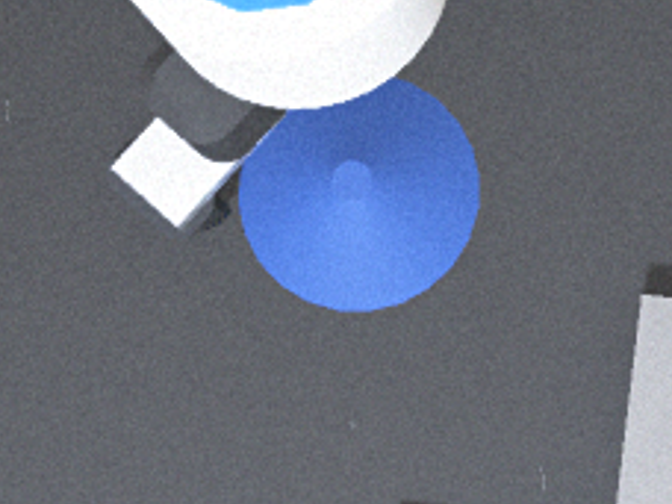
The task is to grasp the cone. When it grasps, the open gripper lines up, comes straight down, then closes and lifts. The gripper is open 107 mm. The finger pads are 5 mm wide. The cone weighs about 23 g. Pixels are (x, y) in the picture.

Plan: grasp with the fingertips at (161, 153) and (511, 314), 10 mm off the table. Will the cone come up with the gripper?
No.
